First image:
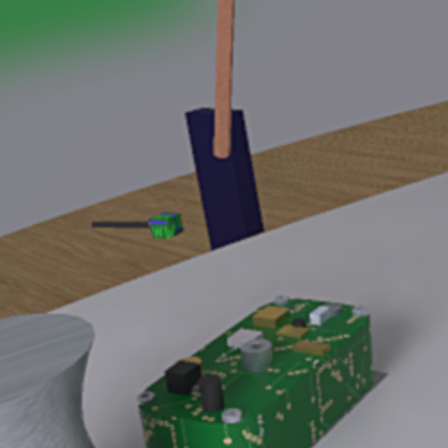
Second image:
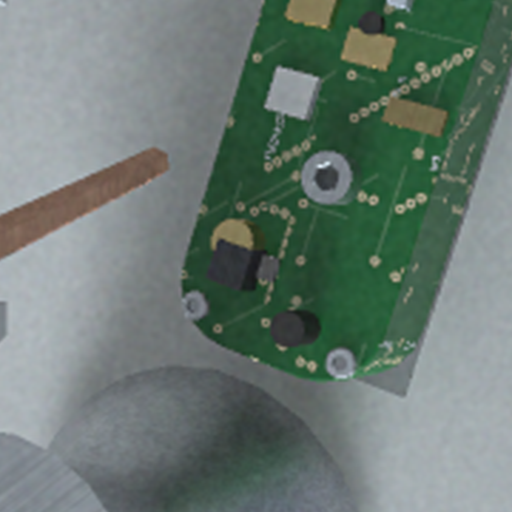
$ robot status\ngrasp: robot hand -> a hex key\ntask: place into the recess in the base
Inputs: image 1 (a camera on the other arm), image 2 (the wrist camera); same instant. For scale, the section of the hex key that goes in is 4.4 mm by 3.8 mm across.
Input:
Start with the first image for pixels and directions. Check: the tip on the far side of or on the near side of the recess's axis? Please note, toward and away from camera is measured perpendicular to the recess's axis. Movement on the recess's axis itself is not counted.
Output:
near side

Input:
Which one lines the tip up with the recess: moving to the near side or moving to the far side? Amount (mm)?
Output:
0.8 mm to the far side

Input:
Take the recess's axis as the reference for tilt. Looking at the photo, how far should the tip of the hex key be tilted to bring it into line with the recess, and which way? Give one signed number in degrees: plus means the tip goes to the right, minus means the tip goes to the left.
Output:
6°

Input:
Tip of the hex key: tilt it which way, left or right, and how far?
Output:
6° to the right

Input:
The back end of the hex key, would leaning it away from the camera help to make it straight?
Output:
Yes

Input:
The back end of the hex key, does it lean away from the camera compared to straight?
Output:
No
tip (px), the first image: [222, 154]
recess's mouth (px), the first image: [255, 345]
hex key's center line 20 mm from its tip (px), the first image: [223, 87]
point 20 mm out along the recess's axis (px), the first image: [248, 281]
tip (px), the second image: [155, 162]
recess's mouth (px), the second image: [325, 177]
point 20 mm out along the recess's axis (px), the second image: [282, 168]
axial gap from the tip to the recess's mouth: 57.6 mm
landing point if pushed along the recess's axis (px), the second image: [308, 188]
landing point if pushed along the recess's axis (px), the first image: [243, 348]

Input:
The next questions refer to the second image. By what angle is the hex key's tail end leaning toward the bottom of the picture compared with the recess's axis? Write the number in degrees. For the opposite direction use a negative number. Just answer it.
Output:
+10

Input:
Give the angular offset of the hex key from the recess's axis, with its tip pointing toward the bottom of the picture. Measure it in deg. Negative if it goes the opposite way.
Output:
-10
